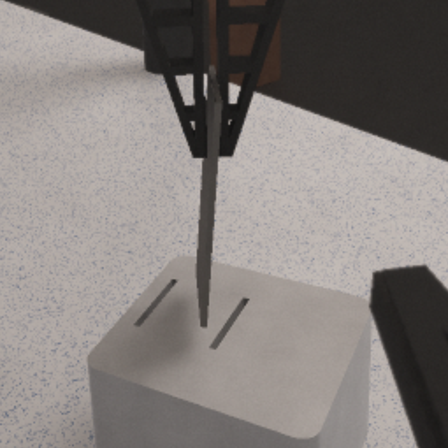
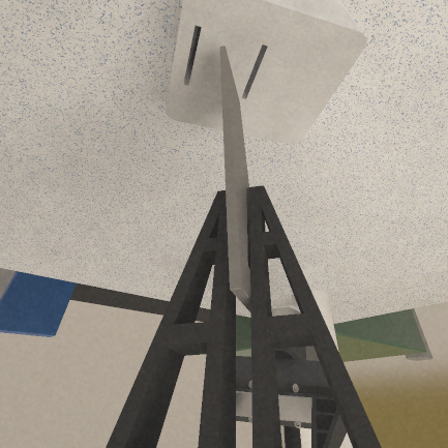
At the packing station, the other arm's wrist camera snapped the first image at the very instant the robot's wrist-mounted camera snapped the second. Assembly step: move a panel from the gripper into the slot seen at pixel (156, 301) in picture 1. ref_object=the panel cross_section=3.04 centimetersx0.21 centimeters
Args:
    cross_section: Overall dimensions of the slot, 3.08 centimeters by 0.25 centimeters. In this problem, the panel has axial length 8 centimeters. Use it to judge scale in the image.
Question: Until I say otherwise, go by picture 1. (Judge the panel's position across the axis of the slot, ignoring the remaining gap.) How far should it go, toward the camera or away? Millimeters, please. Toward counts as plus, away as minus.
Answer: -8.0 mm
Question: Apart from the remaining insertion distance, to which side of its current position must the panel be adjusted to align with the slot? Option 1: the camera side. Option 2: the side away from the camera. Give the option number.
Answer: 2
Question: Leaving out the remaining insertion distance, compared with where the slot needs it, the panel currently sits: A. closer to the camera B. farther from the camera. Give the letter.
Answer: A
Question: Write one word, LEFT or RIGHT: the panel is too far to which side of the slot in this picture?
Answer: RIGHT
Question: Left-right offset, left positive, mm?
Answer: -15.7 mm
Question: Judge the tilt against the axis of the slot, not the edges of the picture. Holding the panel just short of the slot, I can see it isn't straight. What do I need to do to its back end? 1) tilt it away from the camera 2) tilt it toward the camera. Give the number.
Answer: 1
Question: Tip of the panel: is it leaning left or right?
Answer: Left.
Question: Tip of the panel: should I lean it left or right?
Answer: Right.
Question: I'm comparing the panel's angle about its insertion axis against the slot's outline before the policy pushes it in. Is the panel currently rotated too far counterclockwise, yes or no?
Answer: Yes.
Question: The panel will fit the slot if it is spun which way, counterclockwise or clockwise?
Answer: clockwise
